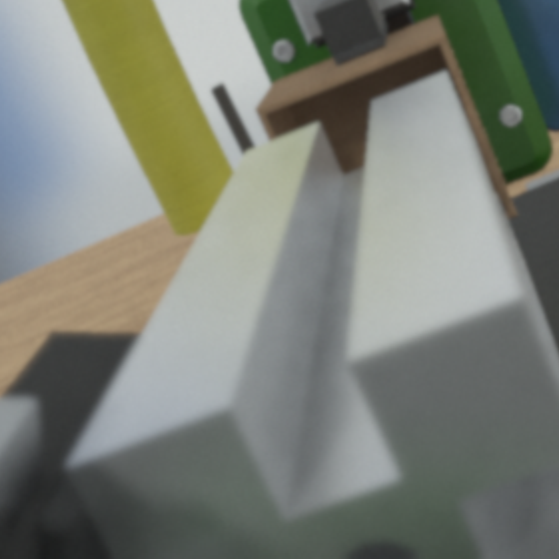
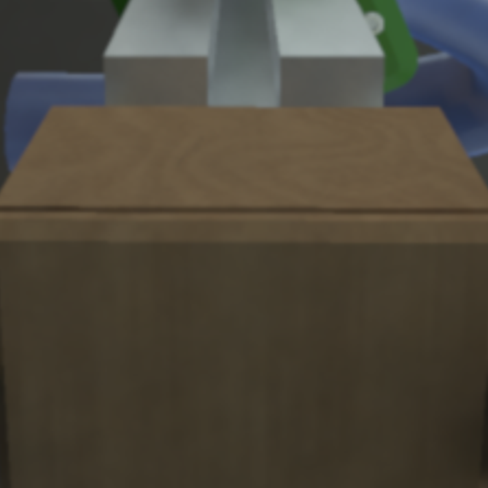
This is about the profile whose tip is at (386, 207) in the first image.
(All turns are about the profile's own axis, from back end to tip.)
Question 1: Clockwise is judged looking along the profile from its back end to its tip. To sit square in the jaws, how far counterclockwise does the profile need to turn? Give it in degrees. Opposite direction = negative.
-24
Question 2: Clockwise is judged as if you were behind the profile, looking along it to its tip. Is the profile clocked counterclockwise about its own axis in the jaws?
yes
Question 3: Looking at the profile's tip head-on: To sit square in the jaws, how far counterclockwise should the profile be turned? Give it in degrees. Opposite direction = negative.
24
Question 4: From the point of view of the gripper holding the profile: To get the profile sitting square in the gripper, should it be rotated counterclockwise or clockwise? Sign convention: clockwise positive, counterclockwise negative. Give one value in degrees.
24
